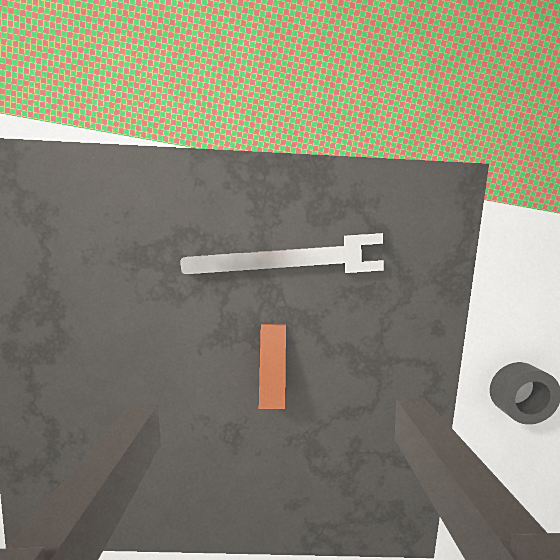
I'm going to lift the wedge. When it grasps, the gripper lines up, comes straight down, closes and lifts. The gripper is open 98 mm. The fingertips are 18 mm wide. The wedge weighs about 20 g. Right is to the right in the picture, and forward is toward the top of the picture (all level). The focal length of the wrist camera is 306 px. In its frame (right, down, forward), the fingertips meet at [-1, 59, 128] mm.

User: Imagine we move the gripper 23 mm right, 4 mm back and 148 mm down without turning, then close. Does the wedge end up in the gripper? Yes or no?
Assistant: No

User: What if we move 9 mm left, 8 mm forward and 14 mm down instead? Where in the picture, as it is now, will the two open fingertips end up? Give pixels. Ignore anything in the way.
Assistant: [151, 389] and [365, 384]

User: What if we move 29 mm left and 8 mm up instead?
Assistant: [77, 436] and [329, 431]

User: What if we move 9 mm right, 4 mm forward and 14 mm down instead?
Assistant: [191, 395] and [402, 390]

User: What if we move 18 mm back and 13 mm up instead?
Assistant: [150, 486] and [404, 480]

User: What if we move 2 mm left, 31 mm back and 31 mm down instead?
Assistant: [181, 441] and [364, 436]

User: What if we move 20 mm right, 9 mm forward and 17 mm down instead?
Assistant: [216, 383] and [424, 379]

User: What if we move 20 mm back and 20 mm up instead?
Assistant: [142, 508] and [412, 501]

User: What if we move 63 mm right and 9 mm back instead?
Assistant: [310, 441] and [538, 436]
